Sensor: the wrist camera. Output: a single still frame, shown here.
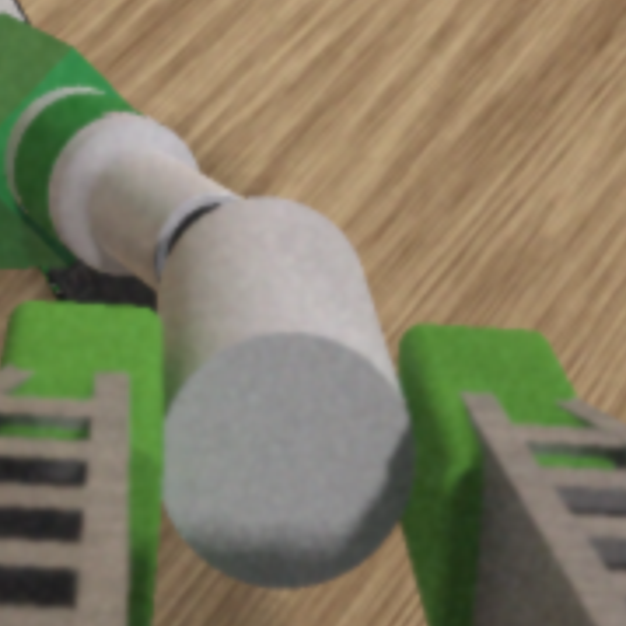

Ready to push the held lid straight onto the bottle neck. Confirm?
Not yet. Swing the held lid's back end 19° right and 5° up in the image, pivoting on its leading end. Shift the held lid 1 mm up in the image. Then slide it straight on.
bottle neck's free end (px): (213, 255)
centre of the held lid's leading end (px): (262, 300)
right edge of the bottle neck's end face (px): (269, 249)
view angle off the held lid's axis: 21°
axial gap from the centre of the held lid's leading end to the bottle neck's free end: 9 mm
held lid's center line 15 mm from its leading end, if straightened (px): (341, 356)
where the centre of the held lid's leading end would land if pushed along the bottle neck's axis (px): (219, 270)
